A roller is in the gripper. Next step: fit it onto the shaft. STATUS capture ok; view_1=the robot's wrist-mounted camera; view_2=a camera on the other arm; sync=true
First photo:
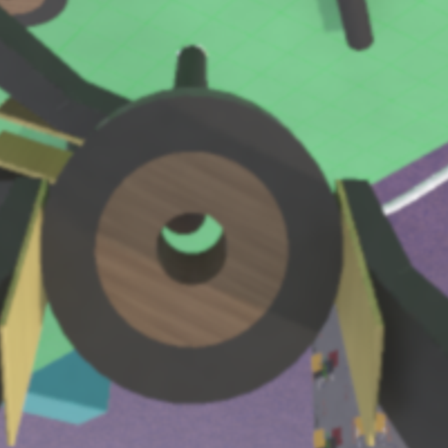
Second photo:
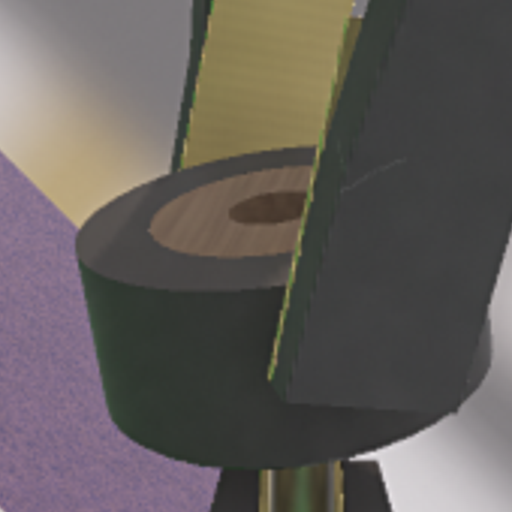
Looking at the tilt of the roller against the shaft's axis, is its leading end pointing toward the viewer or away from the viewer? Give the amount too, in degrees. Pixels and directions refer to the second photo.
2° away
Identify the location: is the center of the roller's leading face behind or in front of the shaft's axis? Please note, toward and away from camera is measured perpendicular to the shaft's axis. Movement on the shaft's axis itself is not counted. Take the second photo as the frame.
Behind
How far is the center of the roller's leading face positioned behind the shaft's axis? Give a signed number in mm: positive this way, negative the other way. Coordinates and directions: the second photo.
1.4
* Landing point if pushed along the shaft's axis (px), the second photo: (299, 393)
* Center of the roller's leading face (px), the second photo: (299, 368)
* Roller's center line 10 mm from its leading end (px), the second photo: (287, 287)
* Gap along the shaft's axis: 3.0 mm
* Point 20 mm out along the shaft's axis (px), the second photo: (302, 229)
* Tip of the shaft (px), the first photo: (183, 213)
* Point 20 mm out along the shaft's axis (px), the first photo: (180, 260)
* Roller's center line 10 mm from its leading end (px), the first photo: (191, 234)
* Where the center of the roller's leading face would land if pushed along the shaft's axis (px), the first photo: (192, 214)
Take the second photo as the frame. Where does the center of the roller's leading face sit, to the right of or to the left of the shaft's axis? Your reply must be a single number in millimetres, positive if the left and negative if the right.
0.3
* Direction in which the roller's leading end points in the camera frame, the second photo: [0.13, 0.95, 0.29]
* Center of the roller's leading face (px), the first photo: (191, 220)
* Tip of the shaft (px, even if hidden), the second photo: (301, 399)
